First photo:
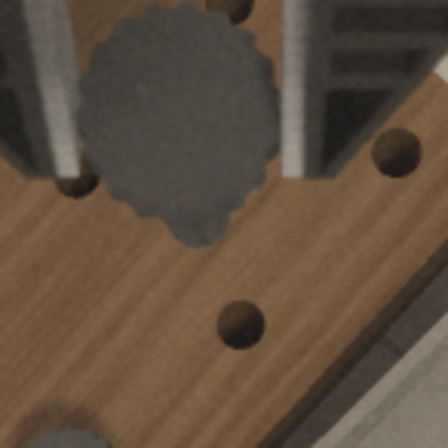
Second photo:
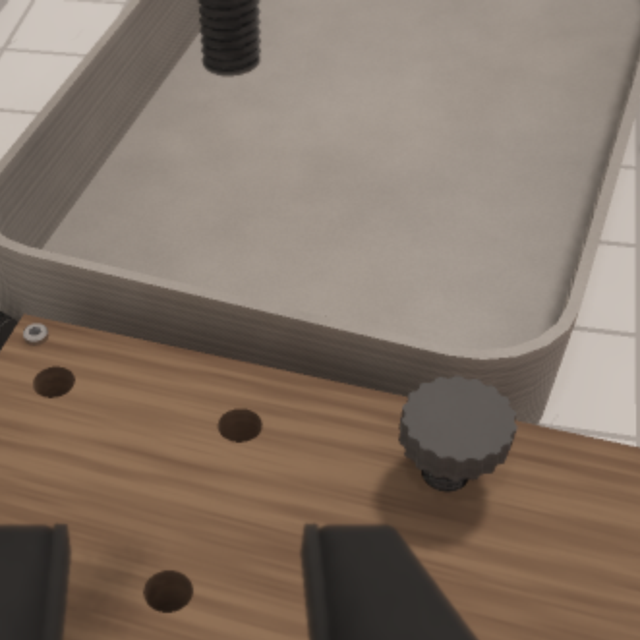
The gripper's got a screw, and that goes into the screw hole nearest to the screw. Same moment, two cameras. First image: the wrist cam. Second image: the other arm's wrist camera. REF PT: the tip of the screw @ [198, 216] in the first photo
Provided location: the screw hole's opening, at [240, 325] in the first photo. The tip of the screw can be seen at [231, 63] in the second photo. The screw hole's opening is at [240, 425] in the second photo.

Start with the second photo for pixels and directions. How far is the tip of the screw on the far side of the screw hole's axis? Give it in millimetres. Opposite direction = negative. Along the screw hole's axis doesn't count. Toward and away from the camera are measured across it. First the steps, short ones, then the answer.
The second photo: tip at [231, 63], screw hole at [240, 425]
The first photo: tip at [198, 216], screw hole at [240, 325]
Let g be the gap along the axis, d the offset away from the second photo's camera, and s the offset to the right in the second photo
s ≈ 0.0 mm
In the second photo it looks 48.3 mm out along the axis: 0.66 g + 0.75 d = 48.3
In the first photo it looks 13.7 mm out along the axis: 0.22 g - 0.76 d - 0.61 s = 13.7
Solving: g = 70.5 mm, d = 2.4 mm
Answer: 2.4
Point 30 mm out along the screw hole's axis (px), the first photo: [219, 285]
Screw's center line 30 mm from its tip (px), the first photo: [183, 135]
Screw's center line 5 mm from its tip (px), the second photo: [230, 24]
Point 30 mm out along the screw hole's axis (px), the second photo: [237, 305]
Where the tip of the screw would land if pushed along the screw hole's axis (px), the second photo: [239, 415]
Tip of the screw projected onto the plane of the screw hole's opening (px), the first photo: [253, 330]
